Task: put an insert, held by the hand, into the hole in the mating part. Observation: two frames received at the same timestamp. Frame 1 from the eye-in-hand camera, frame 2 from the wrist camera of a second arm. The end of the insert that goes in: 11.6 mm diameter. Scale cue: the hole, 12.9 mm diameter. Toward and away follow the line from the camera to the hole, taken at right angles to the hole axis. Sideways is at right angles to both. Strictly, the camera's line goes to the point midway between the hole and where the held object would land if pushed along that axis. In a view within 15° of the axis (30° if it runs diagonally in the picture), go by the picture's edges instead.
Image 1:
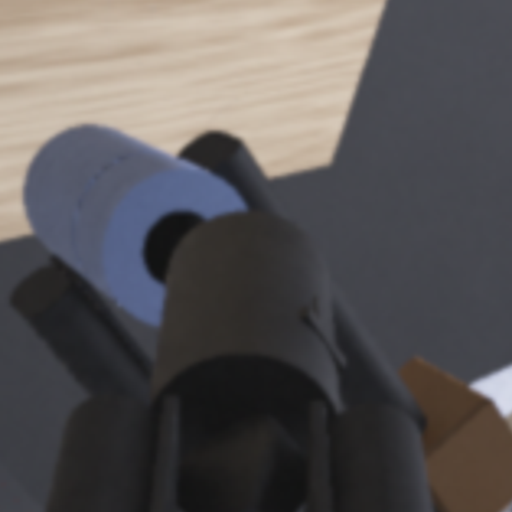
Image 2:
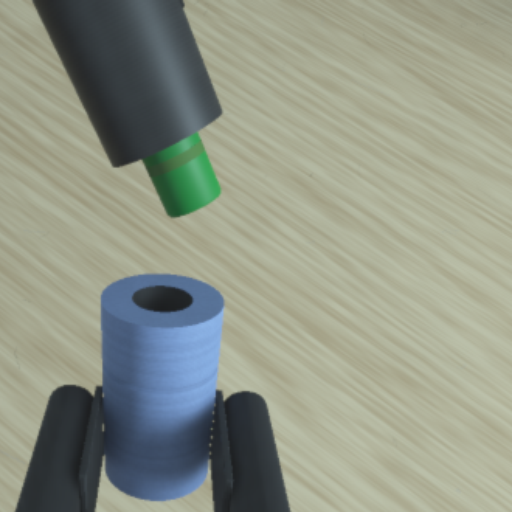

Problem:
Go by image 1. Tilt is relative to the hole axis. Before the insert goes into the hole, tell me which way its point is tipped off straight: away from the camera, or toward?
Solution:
Away
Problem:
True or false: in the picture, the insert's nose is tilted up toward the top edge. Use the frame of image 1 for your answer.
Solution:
True
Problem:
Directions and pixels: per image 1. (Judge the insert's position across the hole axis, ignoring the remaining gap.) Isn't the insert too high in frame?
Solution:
Yes
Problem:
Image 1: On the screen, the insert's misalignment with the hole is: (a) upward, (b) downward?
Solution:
(a) upward
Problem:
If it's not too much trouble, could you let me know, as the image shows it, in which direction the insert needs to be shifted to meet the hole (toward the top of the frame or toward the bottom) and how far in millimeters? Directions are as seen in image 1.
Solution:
Toward the bottom of the frame, 6 mm
